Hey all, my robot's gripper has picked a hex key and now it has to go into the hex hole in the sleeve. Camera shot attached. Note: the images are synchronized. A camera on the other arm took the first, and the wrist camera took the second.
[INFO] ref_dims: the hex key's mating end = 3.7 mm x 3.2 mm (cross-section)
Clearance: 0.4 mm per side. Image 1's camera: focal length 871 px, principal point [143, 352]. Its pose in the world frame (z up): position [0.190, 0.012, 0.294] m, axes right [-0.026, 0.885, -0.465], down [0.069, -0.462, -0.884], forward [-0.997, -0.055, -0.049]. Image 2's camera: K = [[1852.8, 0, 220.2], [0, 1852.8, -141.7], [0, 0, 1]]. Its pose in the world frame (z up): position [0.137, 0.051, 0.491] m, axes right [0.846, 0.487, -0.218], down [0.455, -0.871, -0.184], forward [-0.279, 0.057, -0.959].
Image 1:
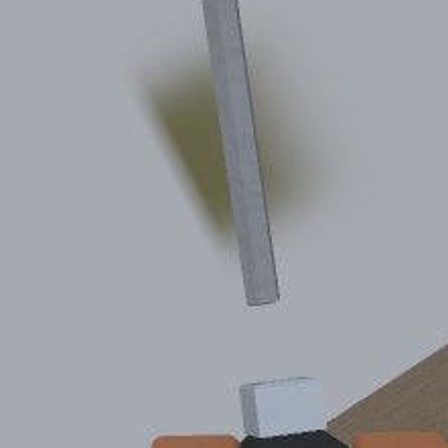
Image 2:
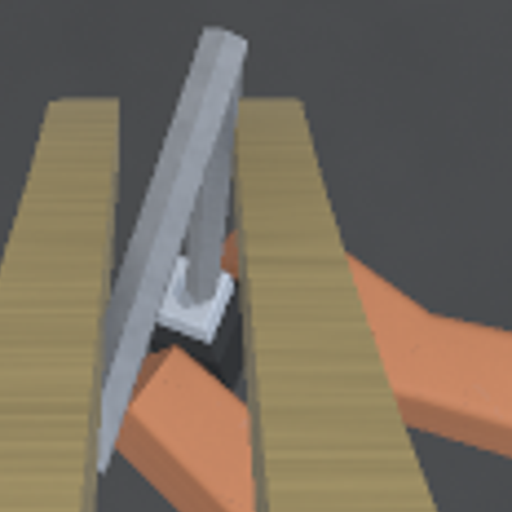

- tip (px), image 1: [263, 303]
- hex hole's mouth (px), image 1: [278, 380]
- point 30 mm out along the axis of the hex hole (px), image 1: [243, 103]
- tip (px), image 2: [202, 287]
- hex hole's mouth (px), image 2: [191, 290]
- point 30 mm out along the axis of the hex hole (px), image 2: [157, 197]
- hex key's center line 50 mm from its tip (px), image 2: [210, 173]
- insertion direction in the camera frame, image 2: [0.10, 0.51, 0.85]
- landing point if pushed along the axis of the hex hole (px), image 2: [210, 310]
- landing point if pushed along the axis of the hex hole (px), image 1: [273, 382]
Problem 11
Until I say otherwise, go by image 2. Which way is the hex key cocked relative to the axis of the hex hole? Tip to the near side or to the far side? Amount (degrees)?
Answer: far side, 9°
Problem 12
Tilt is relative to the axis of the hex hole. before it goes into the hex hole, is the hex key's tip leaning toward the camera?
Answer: no
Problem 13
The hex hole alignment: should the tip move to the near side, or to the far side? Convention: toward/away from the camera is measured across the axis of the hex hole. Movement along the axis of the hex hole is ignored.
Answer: far side
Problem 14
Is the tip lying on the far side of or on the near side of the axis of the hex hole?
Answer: near side
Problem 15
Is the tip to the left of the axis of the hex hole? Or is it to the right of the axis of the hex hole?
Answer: right
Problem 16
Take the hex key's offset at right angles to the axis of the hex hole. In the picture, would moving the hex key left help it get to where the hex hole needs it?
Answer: Yes
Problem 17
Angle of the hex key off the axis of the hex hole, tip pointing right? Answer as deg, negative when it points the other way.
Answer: -4
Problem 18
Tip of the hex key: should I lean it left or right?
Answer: Right.
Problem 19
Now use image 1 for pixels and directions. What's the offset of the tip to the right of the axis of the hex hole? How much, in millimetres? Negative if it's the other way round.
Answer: 0
